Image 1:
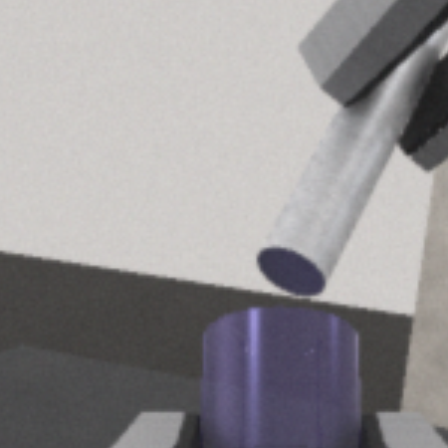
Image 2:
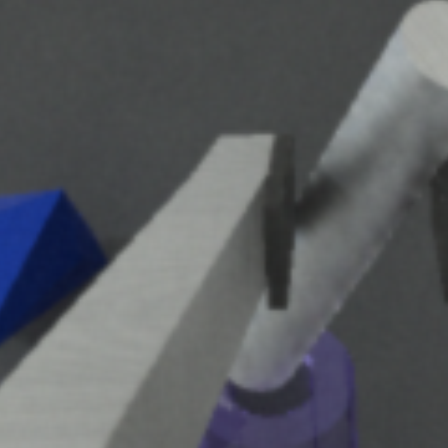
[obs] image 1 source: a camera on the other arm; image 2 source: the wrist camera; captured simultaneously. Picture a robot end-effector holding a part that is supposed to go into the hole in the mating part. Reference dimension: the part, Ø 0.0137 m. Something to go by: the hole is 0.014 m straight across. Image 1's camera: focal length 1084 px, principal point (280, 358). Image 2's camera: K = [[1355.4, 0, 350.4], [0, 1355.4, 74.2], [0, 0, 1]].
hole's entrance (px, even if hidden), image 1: (280, 339)
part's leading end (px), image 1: (290, 272)
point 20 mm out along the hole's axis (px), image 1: (280, 242)
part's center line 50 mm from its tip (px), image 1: (386, 90)
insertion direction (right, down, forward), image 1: [0.00, 0.93, -0.38]
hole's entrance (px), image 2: (272, 379)
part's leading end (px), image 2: (256, 351)
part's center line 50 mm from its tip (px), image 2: (362, 187)
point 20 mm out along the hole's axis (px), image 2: (264, 298)
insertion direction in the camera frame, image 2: [0.03, 0.79, 0.62]
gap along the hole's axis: 12 mm
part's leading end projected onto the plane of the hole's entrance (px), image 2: (261, 398)
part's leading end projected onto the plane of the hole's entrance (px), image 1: (291, 331)
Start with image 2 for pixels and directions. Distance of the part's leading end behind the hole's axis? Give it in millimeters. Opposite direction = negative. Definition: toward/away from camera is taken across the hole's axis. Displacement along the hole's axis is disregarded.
-4
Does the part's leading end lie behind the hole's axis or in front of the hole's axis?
in front
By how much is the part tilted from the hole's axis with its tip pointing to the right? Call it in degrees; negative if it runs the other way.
-19
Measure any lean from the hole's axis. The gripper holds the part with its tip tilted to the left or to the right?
The tip is tilted to the left.
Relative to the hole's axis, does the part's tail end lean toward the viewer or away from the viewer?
toward
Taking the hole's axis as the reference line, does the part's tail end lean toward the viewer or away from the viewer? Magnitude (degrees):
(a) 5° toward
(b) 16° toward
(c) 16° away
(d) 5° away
b
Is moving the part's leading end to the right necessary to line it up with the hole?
yes
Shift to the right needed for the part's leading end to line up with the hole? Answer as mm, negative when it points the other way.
+2
